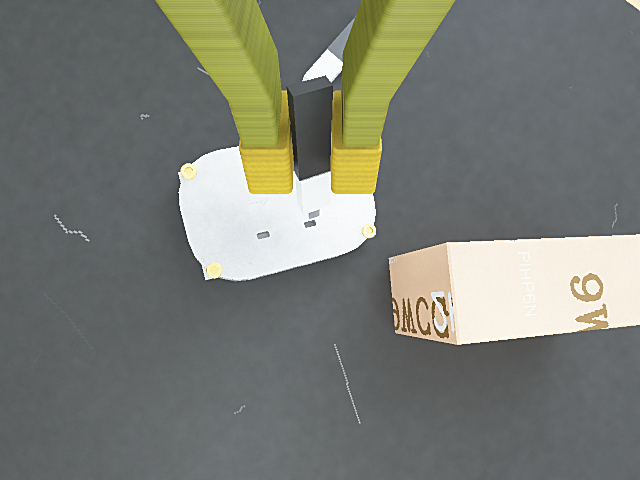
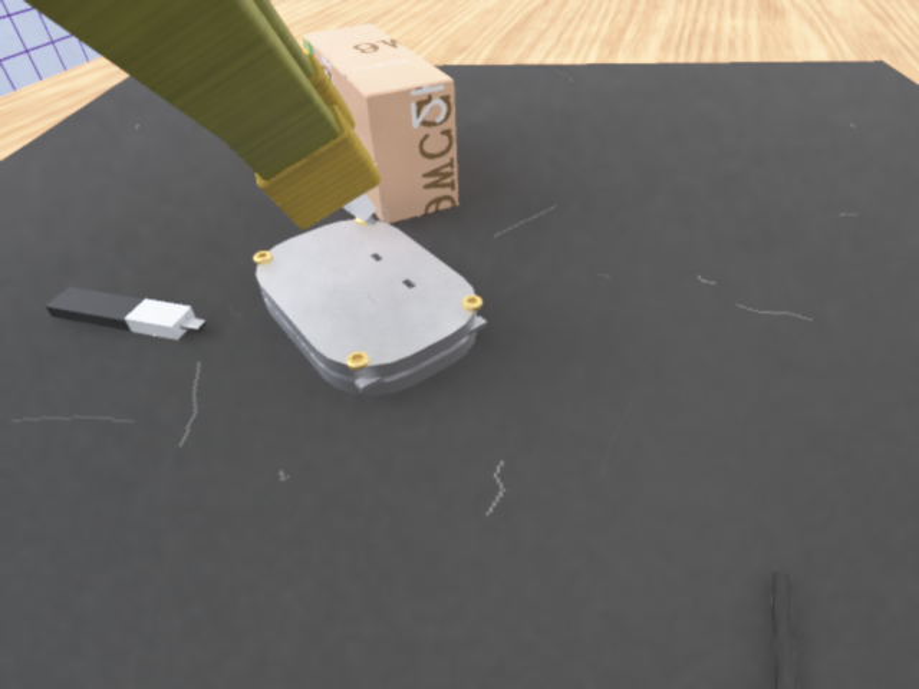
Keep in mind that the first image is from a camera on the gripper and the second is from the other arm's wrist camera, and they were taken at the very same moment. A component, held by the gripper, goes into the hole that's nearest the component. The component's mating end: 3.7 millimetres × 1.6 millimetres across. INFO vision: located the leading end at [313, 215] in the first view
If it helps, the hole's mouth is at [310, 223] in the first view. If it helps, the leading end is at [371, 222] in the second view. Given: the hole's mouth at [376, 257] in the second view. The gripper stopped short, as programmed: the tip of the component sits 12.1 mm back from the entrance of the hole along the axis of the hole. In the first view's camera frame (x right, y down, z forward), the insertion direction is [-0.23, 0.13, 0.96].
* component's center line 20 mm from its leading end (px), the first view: [312, 172]
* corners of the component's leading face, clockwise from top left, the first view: [307, 215], [318, 212], [320, 215], [309, 219]
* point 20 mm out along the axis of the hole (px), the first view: [323, 211]
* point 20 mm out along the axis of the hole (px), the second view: [366, 193]
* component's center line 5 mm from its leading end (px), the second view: [362, 210]
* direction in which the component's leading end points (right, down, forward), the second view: [0.34, 0.41, 0.85]
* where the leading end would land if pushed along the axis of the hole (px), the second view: [376, 259]
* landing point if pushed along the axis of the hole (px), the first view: [306, 222]

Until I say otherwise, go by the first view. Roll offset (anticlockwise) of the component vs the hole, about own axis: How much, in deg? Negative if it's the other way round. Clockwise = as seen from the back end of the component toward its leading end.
5

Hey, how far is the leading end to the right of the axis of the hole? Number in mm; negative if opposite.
-1.3

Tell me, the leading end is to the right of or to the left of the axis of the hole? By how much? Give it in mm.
left, 1.3 mm

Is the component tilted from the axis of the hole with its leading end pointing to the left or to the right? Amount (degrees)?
right, 12°

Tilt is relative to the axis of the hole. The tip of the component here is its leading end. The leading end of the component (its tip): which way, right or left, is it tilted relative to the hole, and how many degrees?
Right, 12°

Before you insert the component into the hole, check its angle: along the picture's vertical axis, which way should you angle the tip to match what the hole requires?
Up

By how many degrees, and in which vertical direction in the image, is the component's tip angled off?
25° down

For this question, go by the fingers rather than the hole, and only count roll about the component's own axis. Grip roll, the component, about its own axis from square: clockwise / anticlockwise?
anticlockwise
